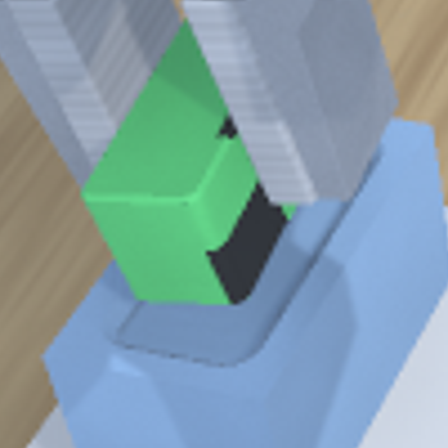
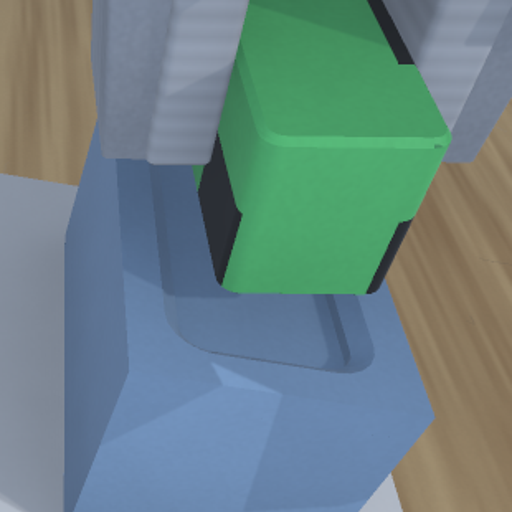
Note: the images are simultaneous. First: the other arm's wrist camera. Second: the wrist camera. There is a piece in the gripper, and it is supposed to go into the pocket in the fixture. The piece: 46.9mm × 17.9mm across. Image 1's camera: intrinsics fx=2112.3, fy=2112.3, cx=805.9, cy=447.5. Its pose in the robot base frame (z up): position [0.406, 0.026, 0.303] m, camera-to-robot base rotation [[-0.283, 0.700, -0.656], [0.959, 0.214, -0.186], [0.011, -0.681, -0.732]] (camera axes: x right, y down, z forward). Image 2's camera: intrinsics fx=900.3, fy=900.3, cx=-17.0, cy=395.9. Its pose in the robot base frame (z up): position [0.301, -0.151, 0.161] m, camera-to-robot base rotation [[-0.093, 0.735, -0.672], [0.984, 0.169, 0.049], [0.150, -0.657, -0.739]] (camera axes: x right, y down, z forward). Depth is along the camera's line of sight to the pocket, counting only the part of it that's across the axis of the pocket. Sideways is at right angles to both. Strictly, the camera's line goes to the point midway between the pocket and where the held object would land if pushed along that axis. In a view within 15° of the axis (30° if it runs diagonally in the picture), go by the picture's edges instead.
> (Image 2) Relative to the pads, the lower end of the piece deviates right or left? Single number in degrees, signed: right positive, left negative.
0
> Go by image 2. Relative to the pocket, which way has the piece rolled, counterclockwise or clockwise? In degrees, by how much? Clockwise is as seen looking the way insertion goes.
counterclockwise, 3°
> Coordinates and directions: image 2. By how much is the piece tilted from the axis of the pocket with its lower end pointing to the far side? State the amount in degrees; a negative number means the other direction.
7
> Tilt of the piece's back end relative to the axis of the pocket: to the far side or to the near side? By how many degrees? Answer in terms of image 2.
near side, 7°
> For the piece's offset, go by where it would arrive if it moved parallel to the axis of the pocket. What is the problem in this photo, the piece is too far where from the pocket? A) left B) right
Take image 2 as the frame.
A
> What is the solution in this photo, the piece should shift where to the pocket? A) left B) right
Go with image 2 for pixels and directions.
B
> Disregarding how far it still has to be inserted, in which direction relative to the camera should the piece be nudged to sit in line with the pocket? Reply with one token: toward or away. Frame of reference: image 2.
toward
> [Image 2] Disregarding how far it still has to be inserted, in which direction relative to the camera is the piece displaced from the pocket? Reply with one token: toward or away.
away
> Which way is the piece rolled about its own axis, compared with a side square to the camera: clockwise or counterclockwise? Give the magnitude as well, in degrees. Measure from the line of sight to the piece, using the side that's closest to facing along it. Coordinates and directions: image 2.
counterclockwise, 20°
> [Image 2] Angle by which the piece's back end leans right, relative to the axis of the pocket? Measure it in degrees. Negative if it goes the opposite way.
-6
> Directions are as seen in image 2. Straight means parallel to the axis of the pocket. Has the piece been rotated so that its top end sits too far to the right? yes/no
no
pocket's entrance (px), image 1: (248, 234)
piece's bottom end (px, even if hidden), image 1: (249, 191)
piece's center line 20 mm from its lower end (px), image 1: (200, 84)
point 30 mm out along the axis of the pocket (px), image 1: (208, 67)
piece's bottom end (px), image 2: (261, 163)
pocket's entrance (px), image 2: (244, 214)
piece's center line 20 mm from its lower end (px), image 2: (307, 8)
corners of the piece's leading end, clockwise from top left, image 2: (173, 61), (291, 62), (375, 294), (222, 292)
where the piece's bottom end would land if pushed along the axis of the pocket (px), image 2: (243, 202)
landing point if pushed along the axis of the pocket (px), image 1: (257, 223)
